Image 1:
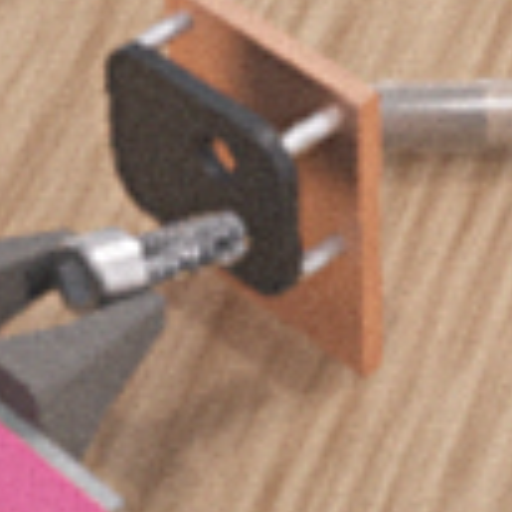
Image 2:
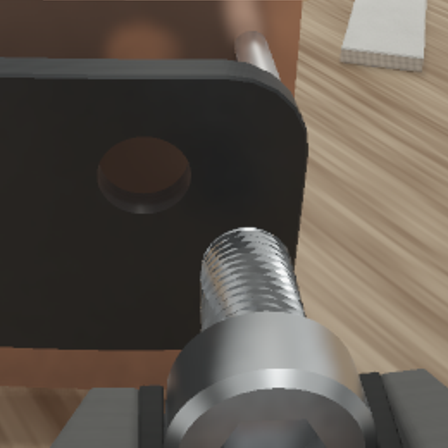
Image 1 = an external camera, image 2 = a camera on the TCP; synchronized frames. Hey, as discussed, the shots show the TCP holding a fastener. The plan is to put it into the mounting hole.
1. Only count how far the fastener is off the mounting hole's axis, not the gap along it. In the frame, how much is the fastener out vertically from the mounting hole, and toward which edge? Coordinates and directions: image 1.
15.9 mm, toward the bottom edge
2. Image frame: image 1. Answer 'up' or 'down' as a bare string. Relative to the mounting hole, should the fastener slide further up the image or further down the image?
up
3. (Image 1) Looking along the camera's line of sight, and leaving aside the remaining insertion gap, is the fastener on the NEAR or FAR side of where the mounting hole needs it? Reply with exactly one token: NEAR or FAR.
NEAR
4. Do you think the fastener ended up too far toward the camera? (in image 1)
Yes
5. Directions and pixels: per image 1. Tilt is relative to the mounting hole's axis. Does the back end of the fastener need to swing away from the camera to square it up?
Yes
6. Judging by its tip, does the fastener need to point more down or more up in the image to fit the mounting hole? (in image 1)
up
